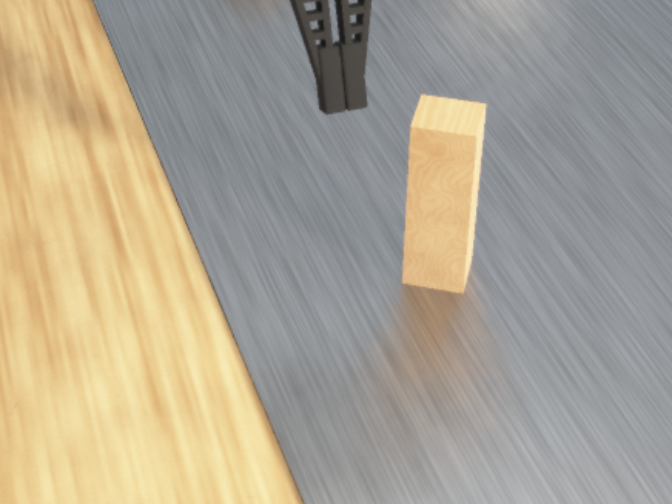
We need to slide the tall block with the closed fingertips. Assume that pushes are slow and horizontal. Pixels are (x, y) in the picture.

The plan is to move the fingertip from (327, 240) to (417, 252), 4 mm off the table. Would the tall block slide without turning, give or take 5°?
No
